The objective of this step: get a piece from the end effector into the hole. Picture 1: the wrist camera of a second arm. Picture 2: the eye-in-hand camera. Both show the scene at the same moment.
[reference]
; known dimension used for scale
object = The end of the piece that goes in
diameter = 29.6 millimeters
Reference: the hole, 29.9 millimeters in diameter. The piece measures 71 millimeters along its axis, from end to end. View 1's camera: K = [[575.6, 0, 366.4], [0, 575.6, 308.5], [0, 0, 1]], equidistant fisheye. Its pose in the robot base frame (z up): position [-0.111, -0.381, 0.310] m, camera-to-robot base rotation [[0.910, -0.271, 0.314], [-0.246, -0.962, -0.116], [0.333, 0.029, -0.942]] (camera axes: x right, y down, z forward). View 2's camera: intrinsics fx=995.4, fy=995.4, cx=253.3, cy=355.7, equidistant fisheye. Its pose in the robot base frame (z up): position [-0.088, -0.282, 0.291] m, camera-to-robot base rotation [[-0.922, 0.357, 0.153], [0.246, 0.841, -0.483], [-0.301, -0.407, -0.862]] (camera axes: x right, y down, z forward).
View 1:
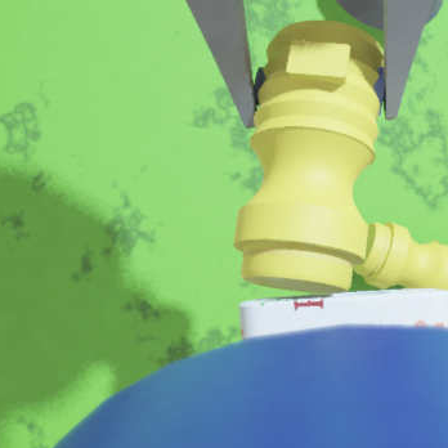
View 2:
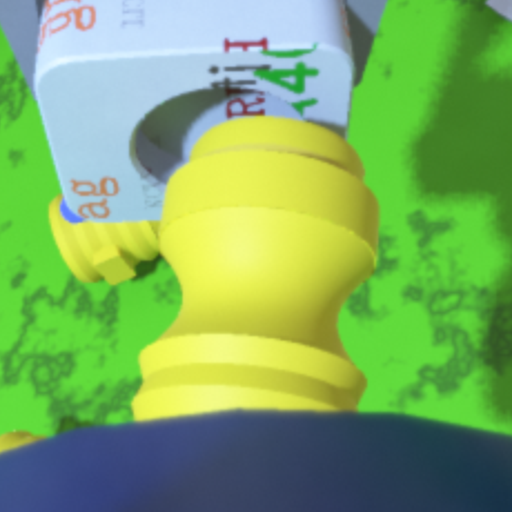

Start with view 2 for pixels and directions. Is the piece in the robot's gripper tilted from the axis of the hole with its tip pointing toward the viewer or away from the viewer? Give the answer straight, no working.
Toward
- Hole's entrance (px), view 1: (330, 295)
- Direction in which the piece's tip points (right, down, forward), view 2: [0.11, -0.94, 0.32]

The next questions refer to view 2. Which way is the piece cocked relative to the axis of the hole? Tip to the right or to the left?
Right

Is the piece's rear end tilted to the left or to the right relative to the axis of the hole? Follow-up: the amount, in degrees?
10 degrees left
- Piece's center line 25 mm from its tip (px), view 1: (306, 195)
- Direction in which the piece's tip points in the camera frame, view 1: [-0.10, 0.99, -0.09]
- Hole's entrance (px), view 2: (222, 149)
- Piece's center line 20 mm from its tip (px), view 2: (265, 268)
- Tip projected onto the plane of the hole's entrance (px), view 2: (276, 146)
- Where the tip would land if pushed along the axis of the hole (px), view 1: (295, 297)
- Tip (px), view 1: (294, 285)
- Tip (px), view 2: (277, 160)
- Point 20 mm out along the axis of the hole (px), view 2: (226, 247)
